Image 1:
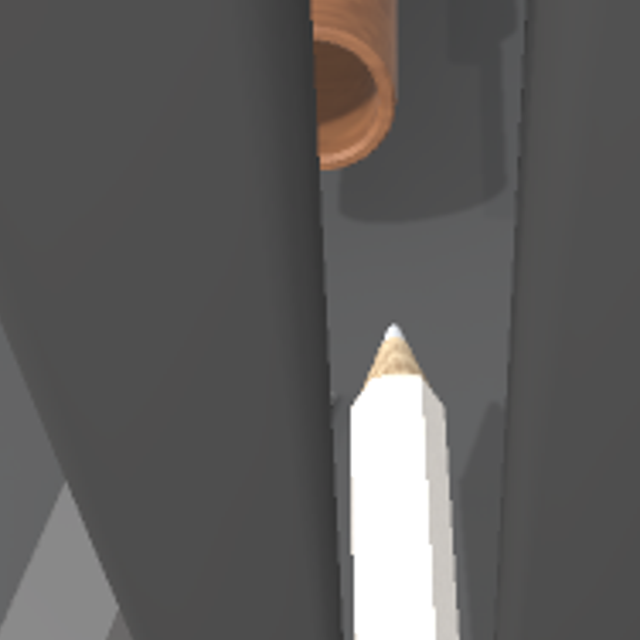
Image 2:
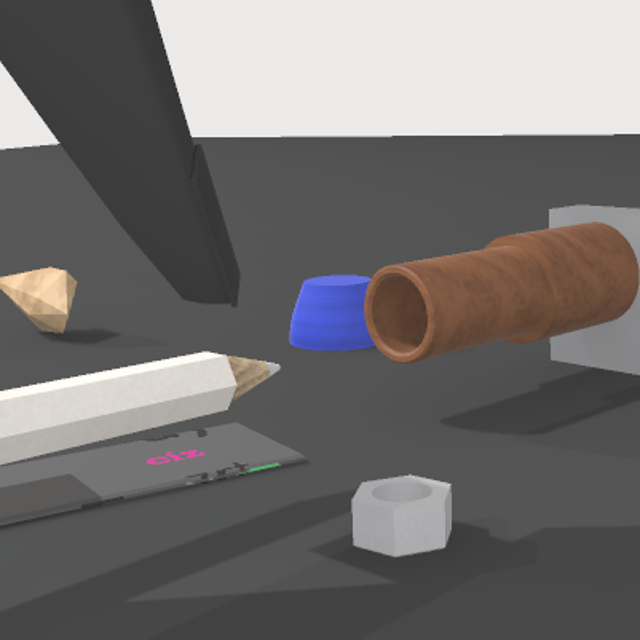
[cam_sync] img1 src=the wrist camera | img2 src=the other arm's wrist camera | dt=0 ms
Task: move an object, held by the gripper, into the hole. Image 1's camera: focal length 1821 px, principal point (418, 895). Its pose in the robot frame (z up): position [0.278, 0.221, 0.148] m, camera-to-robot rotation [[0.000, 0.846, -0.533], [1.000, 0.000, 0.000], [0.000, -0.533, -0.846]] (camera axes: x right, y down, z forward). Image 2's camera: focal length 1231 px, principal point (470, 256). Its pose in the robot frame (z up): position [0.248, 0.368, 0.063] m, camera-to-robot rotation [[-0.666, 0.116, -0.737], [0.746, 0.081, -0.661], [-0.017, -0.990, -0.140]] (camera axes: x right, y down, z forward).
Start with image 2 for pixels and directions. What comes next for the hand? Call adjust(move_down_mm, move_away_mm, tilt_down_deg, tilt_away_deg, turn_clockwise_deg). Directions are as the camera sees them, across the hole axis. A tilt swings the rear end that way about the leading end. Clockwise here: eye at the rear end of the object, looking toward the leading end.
adjust(-4.3, 8.3, 1, 2, 0)
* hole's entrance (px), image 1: (315, 103)
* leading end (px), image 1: (393, 328)
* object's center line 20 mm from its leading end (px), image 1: (399, 463)
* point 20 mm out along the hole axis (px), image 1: (309, 217)
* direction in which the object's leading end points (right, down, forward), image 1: [-0.04, -0.83, 0.55]
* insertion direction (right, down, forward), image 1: [0.00, -0.85, 0.53]
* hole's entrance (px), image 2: (396, 314)
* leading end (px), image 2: (278, 367)
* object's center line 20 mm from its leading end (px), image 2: (173, 389)
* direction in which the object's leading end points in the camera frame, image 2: [0.64, -0.10, 0.76]
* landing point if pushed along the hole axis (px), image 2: (433, 331)
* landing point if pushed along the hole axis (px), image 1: (396, 118)
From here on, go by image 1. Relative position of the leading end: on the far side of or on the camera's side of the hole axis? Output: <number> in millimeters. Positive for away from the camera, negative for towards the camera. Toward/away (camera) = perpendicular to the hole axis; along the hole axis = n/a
1.4
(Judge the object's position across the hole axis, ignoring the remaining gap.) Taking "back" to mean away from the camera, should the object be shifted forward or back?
forward
